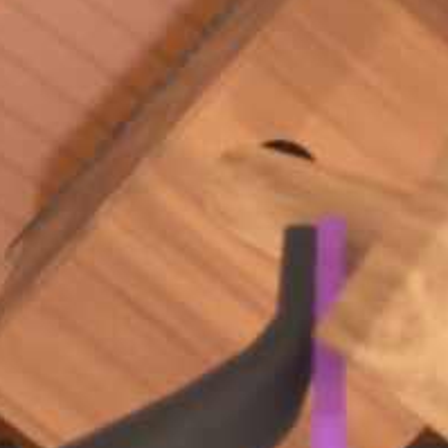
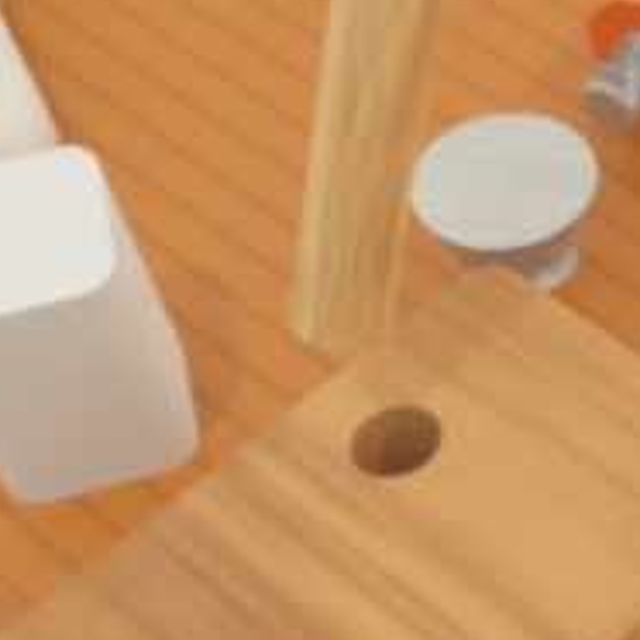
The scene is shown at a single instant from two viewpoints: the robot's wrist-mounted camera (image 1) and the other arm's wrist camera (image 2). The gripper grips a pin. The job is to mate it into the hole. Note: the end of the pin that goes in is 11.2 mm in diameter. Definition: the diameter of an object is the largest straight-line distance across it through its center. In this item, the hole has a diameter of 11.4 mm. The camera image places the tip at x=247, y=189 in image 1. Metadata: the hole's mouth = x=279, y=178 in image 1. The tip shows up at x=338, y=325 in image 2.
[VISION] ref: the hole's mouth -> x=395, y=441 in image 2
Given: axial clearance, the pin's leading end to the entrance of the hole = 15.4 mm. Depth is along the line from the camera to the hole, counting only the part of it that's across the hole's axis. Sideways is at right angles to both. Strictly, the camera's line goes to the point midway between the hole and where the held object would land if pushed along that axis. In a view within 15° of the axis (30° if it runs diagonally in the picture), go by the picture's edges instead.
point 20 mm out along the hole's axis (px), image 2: x=349, y=326
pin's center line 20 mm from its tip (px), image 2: x=361, y=175
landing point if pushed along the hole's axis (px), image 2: x=373, y=412
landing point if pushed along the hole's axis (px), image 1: x=254, y=145
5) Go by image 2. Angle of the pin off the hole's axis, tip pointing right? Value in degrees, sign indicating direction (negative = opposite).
-25
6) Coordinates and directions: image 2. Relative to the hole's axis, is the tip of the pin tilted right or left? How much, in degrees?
25° left
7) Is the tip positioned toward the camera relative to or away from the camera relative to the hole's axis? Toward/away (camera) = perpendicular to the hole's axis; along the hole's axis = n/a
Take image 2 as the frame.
away
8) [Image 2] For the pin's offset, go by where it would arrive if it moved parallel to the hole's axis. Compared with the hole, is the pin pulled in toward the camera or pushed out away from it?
Pushed out
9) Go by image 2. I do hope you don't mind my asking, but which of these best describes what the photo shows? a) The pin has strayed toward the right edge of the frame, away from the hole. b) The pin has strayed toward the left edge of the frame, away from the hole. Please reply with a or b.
b
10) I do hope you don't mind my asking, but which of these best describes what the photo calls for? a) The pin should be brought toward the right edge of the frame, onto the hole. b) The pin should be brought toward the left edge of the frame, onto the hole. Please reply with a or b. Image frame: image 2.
a
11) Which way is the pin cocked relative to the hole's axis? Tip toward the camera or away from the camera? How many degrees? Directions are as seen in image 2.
5° toward
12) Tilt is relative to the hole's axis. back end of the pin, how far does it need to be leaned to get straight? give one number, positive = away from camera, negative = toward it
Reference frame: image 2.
-5°
